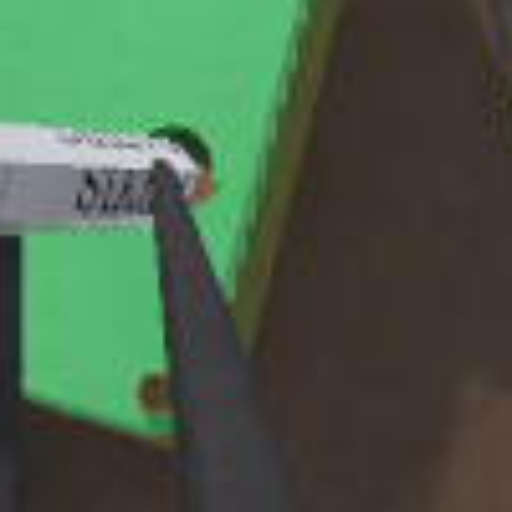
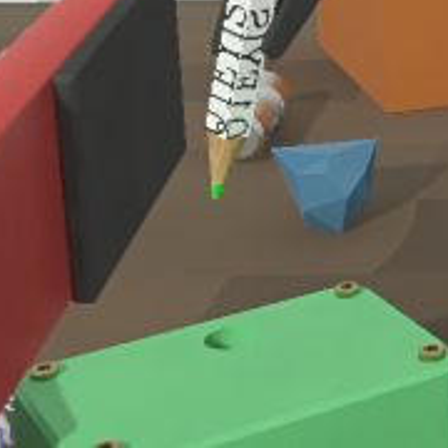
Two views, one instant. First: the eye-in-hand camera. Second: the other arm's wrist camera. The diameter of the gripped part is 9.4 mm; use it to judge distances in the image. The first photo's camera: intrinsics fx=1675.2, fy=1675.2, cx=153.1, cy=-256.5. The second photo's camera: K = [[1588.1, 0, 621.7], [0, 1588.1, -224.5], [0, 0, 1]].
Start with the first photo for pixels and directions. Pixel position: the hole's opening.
(172, 166)
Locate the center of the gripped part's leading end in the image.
(217, 186)
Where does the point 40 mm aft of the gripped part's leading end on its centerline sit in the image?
(53, 181)
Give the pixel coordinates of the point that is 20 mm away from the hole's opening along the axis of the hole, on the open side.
(160, 162)
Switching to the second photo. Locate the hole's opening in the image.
(230, 337)
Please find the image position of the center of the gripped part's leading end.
(215, 197)
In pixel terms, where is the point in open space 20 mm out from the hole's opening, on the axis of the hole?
(226, 234)
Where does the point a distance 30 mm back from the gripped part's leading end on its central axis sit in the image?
(241, 59)
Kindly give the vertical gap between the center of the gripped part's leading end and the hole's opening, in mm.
24.9 mm
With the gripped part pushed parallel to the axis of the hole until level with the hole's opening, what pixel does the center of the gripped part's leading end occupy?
(221, 324)
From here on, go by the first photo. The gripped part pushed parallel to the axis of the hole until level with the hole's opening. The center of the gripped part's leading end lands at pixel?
(225, 188)
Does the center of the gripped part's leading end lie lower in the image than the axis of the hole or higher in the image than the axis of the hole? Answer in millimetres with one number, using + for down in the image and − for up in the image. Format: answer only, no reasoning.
2.7
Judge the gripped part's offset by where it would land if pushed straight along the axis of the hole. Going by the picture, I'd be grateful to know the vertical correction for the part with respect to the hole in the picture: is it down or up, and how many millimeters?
Up, 2.7 mm
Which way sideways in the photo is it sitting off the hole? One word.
right
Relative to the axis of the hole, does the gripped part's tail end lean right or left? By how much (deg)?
left, 19 deg
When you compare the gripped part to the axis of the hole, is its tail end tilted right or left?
left
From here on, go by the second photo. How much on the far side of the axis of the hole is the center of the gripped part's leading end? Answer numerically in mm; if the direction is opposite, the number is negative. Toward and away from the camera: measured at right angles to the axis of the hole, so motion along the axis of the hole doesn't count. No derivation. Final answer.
7.0
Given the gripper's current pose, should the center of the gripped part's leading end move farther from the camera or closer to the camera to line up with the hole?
closer
